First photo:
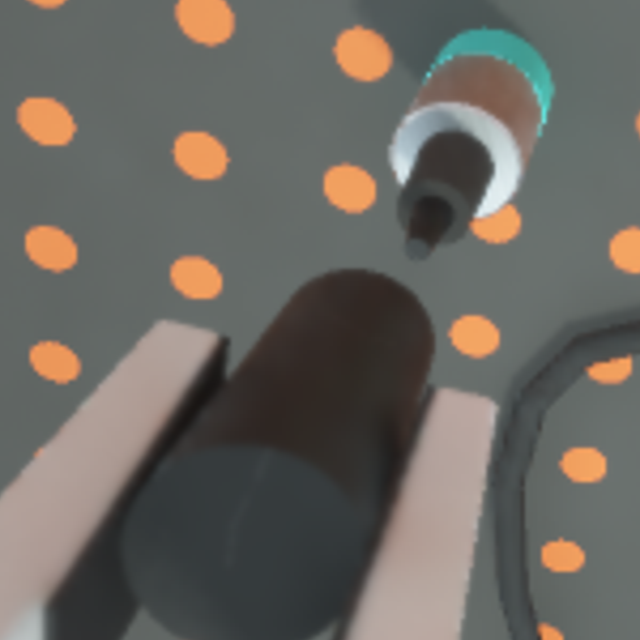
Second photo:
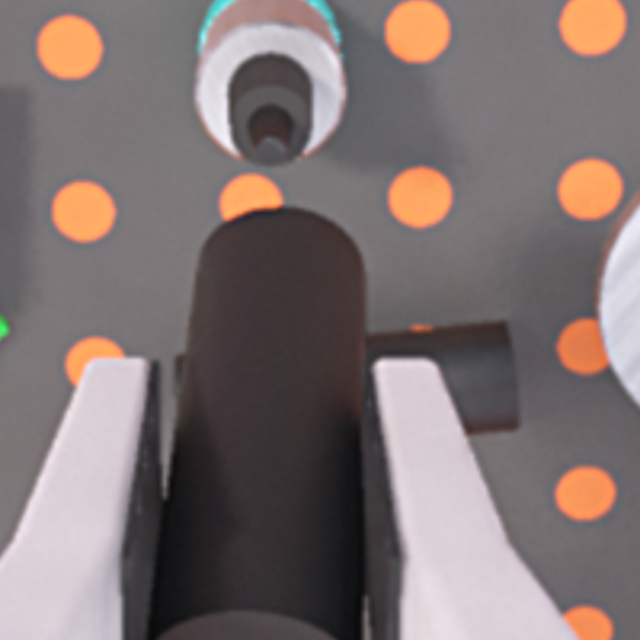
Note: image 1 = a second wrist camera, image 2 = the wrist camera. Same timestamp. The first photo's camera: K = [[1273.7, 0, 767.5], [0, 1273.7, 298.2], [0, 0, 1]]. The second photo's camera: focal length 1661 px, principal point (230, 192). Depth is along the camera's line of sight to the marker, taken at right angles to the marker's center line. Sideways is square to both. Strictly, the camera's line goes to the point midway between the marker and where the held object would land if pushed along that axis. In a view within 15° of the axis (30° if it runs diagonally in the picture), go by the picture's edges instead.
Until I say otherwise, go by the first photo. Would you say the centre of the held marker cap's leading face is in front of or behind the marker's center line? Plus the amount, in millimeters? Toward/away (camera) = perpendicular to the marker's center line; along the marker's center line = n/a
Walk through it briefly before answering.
The first photo: leading end at (357, 341), marker at (416, 250)
The second photo: leading end at (281, 272), marker at (270, 151)
Let g be the gap along the axis, d the offset away from the first photo's camera, and s the offset to the right in the first photo
s ≈ -1.6 mm
In the first photo it looks 11.1 mm out along the axis: 0.54 g + 0.84 d + 0.01 s = 11.1
In the second photo it looks 11.3 mm out along the axis: 0.29 g - 0.93 d - 0.21 s = 11.3
Solving: g = 26.2 mm, d = -3.6 mm
=> 3.6 mm in front
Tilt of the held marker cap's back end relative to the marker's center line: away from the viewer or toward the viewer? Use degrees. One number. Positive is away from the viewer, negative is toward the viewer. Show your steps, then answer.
Leading end at (357, 341)
30 mm back along its center line: (297, 454)
If it were straight, that would be at (261, 539)
The difference has a component of 81.1 px toward the viewer
At about 9.08 px/mm, that's 81.1 / 9.08 = 8.9 mm
Its back end leans asin(8.9 / 30) = 17° that way, so its leading end points away from the viewer
=> -17
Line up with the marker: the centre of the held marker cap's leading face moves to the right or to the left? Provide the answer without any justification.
Right
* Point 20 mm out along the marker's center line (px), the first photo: (375, 339)
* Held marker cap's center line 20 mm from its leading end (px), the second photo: (270, 419)
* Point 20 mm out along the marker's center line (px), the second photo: (271, 210)
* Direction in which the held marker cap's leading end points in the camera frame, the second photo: [0.07, -0.57, 0.82]
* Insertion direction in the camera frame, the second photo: [0.02, -0.31, 0.95]
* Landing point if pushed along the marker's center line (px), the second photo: (278, 185)
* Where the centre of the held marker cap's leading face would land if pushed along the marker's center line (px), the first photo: (415, 221)
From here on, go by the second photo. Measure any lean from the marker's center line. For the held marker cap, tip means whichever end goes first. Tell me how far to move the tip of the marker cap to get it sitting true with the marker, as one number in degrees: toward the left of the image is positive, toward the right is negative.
3°
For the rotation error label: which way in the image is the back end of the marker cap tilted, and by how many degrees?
Left, 3°
